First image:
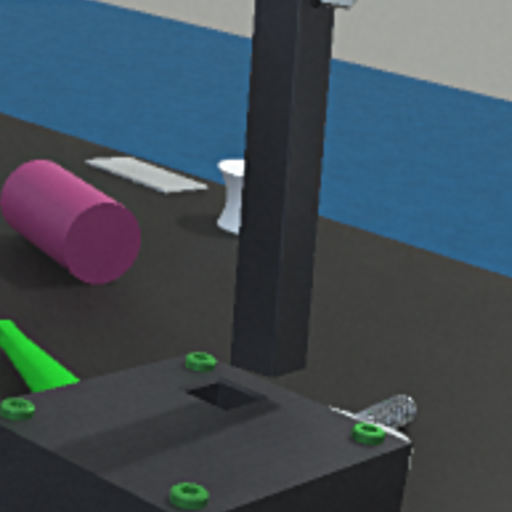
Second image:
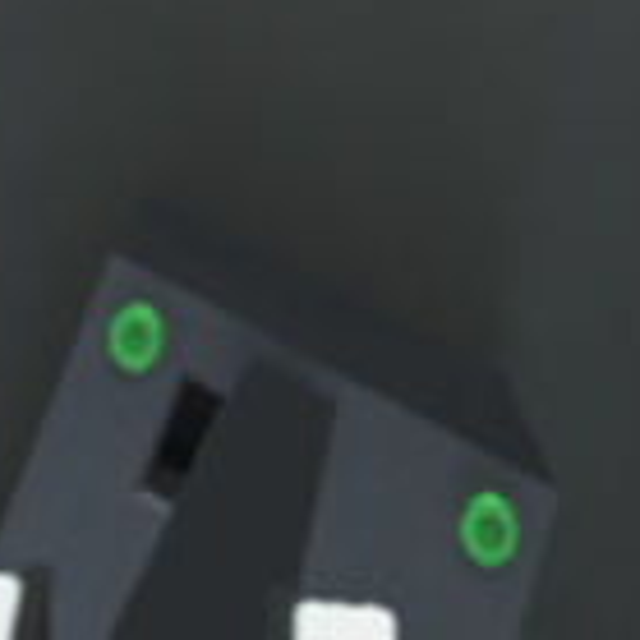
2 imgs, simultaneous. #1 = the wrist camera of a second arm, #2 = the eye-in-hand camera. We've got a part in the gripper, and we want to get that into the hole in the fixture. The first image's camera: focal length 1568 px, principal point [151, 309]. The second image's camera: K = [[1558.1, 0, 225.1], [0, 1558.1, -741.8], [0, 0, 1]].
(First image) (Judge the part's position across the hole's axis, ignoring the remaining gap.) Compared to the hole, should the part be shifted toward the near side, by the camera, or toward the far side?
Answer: Toward the near side, 2.0 mm.

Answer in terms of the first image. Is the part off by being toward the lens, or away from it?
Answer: Away from the lens, 2.0 mm.

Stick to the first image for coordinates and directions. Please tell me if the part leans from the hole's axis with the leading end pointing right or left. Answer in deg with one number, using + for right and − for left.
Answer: 4

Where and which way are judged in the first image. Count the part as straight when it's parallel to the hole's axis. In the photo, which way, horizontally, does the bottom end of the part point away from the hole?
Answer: Right

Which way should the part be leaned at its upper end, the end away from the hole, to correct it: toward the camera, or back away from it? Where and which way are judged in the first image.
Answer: Toward the camera
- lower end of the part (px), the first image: [267, 366]
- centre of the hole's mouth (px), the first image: [222, 392]
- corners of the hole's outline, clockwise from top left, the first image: [181, 388], [219, 378], [263, 396], [225, 408]
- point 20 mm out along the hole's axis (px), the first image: [237, 284]
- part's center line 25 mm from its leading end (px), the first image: [278, 227]
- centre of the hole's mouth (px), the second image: [211, 460]
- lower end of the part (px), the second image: [275, 433]
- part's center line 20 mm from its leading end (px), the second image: [254, 493]
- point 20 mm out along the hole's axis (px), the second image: [200, 532]
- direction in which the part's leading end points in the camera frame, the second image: [0.12, 0.42, 0.90]
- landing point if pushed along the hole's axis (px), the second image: [275, 417]
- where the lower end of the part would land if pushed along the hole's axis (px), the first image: [263, 394]
